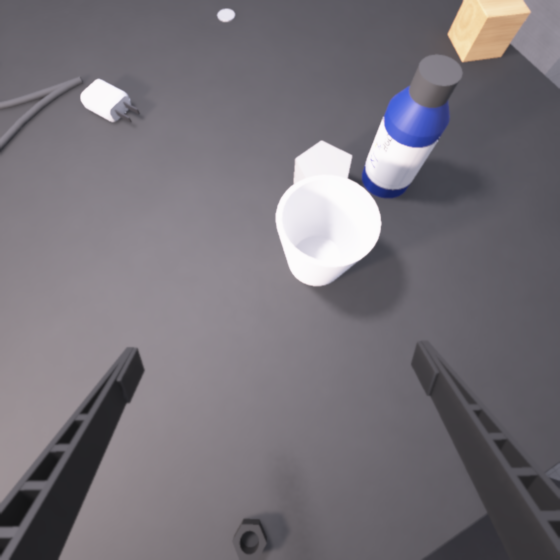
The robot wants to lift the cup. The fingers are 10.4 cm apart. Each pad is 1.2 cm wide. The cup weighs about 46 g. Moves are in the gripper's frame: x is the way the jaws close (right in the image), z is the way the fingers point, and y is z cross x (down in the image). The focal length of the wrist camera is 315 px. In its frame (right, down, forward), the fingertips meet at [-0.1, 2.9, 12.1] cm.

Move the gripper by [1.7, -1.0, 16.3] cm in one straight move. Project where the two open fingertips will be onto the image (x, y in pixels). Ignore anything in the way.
[232, 203] and [359, 201]

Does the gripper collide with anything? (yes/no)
yes

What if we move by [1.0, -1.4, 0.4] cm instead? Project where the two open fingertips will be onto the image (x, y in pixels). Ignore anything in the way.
[164, 323] and [443, 317]

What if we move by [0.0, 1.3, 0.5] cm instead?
[153, 373] and [402, 367]

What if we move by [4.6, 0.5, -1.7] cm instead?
[261, 402] and [559, 395]

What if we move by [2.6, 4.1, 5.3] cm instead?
[233, 343] and [407, 340]
